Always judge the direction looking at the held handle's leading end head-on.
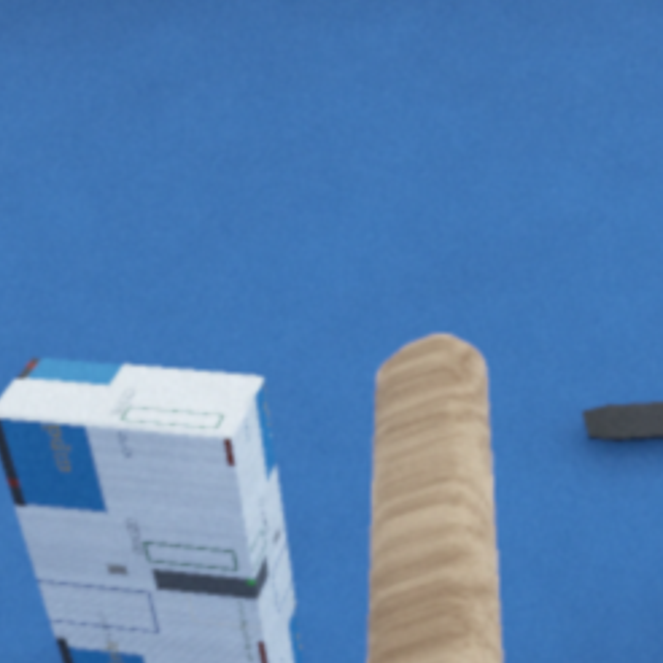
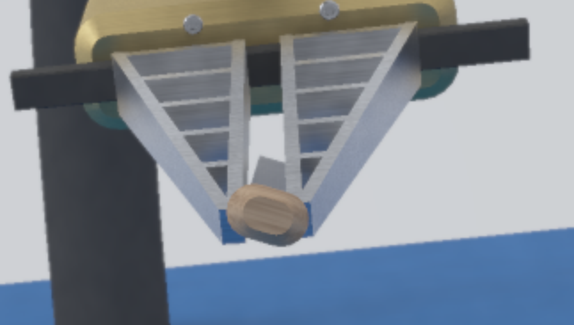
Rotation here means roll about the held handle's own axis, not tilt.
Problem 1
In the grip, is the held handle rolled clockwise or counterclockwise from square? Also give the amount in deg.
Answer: clockwise, 22 deg
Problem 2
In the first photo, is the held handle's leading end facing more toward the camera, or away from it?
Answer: away
